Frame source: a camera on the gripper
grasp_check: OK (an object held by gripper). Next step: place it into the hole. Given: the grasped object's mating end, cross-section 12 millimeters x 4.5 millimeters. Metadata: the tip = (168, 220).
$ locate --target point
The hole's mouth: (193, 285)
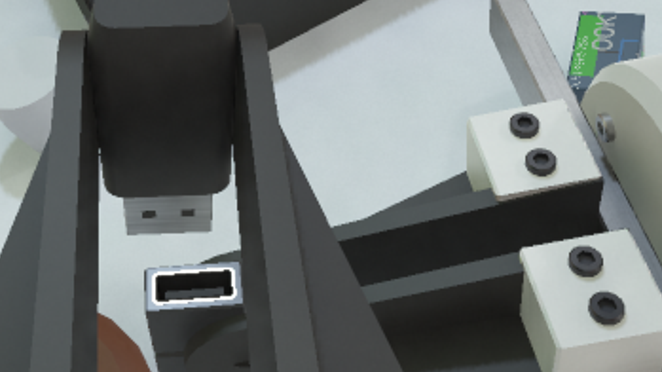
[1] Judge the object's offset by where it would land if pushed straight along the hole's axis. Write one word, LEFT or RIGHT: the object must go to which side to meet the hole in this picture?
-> RIGHT

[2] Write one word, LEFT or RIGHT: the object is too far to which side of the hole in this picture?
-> LEFT
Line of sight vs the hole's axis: 32°

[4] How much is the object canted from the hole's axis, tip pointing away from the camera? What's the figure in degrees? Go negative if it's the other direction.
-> 6

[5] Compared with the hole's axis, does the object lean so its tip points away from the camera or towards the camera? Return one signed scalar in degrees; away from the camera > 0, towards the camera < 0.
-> 6
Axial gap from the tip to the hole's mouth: 23.5 mm
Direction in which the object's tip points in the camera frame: [0.00, 0.63, 0.78]
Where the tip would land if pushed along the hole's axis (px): (182, 307)

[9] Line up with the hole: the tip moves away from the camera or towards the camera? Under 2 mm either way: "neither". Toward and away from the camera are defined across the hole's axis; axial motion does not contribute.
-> Away

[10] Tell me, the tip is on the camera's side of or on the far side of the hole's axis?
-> Camera's side
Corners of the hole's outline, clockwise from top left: (154, 275), (231, 269), (233, 296), (155, 302)
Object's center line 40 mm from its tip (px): (162, 36)
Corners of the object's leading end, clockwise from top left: (126, 208), (209, 205), (211, 232), (126, 236)

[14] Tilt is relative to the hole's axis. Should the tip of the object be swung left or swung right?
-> It should be swung right.
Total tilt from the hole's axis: 7°
